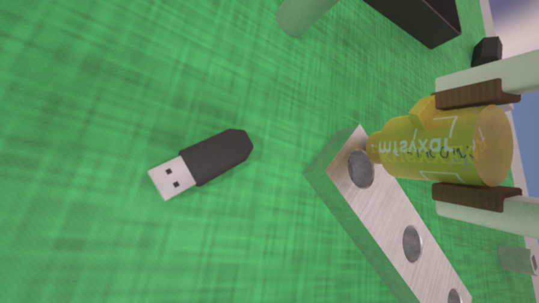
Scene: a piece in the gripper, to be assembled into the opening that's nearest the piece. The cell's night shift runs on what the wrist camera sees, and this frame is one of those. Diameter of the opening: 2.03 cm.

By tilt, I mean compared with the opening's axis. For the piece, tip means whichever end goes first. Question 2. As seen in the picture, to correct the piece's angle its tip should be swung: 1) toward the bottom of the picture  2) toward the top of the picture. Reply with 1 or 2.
1
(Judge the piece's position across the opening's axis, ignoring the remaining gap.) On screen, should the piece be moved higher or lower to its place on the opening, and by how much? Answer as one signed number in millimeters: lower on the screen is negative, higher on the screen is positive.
-9.9 mm
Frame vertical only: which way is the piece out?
Toward the top
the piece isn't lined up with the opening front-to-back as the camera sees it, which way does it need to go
forward, toward the camera
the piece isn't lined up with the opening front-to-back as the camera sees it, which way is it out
back, away from the camera
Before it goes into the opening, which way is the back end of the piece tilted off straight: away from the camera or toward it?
The back end is tilted 8° toward the camera.
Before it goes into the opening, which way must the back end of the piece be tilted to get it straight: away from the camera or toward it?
The back end must be tilted 8° away from the camera.
